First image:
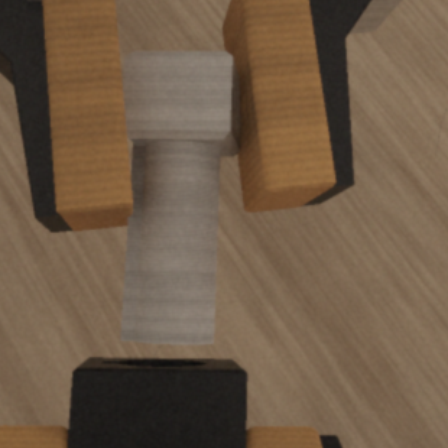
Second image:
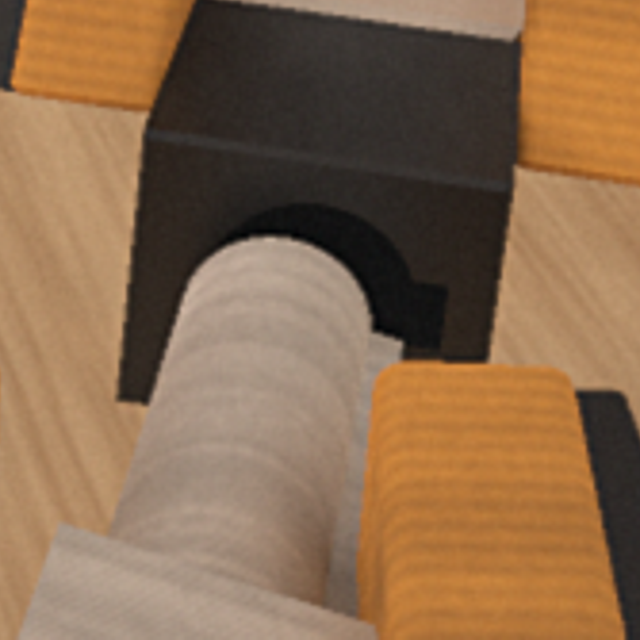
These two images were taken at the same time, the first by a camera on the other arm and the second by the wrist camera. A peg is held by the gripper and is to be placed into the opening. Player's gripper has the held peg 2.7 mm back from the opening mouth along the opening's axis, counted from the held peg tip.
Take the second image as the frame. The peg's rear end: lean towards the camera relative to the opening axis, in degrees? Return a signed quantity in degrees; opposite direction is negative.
0
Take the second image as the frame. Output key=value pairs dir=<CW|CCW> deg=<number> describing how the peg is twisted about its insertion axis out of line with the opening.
dir=CW deg=11
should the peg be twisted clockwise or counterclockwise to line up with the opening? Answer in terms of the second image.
counterclockwise
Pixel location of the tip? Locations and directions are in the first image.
(174, 342)
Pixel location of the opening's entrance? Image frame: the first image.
(161, 362)
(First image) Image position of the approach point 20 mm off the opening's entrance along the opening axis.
(167, 210)
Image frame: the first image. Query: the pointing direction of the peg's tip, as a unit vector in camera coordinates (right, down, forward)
[-0.03, 0.97, -0.23]
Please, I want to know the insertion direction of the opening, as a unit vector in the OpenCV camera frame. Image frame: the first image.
[-0.02, 0.97, -0.23]
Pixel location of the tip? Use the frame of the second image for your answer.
(275, 323)
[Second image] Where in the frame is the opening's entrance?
(310, 298)
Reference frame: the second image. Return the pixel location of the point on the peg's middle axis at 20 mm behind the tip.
(209, 591)
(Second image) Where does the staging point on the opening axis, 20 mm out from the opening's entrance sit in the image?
(256, 555)
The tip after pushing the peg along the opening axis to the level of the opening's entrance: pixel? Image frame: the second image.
(282, 294)
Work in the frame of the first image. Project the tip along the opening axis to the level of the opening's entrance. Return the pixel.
(173, 363)
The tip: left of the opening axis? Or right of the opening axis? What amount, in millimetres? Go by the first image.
Right, 2 mm
